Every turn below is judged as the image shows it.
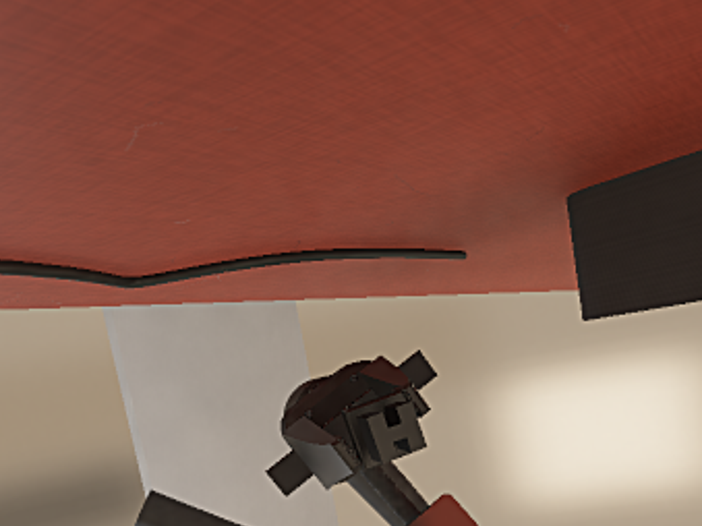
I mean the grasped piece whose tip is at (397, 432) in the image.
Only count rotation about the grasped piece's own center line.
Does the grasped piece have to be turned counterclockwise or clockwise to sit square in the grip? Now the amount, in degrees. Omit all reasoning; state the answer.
18 deg counterclockwise
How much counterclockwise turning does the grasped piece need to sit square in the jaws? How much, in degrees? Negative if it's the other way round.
+18
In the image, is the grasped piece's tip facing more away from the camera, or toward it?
Toward
